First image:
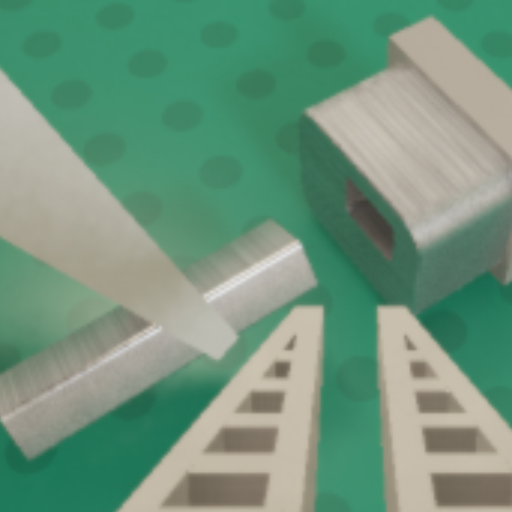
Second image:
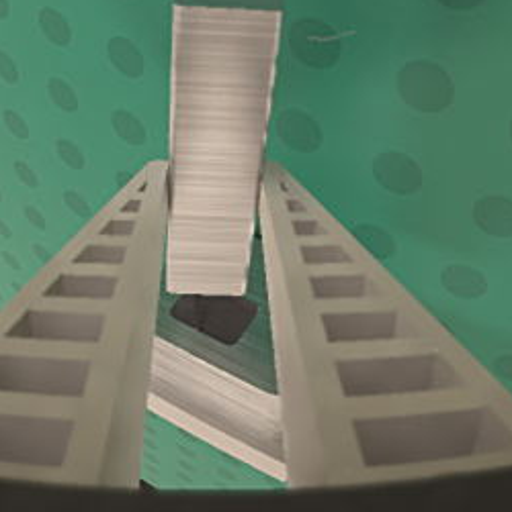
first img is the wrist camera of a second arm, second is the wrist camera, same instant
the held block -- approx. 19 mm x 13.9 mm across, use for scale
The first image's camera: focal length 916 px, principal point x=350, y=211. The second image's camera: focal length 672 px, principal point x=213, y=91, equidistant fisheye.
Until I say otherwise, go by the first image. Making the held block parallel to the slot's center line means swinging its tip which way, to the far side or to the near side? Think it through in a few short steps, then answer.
If it were straight, the held block would be seen about 74° from end-on
It's seen about 79° from end-on
Its back end leans 79 - 74 = 5° to the far side, so its tip points to the near side
Answer: Far side
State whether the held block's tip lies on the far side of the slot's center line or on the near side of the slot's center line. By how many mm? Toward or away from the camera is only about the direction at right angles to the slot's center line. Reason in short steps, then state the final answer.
The first image: tip at x=293, y=251, slot at x=368, y=219
The second image: tip at x=206, y=272, slot at x=214, y=310
Let g be the gap along the axis, d the offset away from the first image's camera, and s the offset downward in the first image
s ≈ -2.3 mm
In the first image it looks 20.0 mm out along the axis: 0.93 g + 0.36 d = 20.0
In the second image it looks -1.9 mm across the axis (right is positive): 0.87 d - 0.5 s = -1.9
Solving: g = 22.9 mm, d = -3.5 mm
Answer: 3.5 mm to the near side
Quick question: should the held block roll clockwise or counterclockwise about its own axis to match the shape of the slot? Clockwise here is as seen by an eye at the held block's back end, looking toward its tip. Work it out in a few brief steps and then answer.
Across its tip, its midline runs from x=283, y=228 to x=303, y=273
Matched to the slot, that would run from x=291, y=237 to x=296, y=265
So it's rolled about 31° counterclockwise
Answer: Clockwise
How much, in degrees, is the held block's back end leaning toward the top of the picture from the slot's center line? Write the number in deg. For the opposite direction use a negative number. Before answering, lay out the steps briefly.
Tip at x=293, y=251
50 mm back along its center line: x=112, y=359
If it were straight, that would be at x=110, y=356
The difference has a component of 3.2 px toward the bottom of the picture
At about 4.33 px/mm, that's 3.2 / 4.33 = 0.7 mm
Its back end leans asin(0.7 / 50) = 1° that way, so its tip points toward the top of the picture
Answer: -1
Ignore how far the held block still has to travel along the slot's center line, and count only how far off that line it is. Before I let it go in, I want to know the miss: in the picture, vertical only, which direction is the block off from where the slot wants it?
Up
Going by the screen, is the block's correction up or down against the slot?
The correction is down on the screen.
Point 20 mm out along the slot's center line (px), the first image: x=304, y=256
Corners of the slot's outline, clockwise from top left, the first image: x=345, y=173, x=394, y=229, x=391, y=264, x=345, y=209
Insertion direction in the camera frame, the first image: [0.82, -0.46, 0.34]
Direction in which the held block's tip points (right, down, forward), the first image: [0.83, -0.49, 0.27]
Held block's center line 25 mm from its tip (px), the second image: x=212, y=200
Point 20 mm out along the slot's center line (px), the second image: x=214, y=267
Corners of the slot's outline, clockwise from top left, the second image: x=197, y=275, x=262, y=306, x=232, y=348, x=165, y=314
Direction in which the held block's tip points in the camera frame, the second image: [-0.06, 0.82, 0.57]
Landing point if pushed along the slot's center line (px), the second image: x=207, y=322
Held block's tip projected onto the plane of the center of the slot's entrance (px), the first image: x=368, y=209
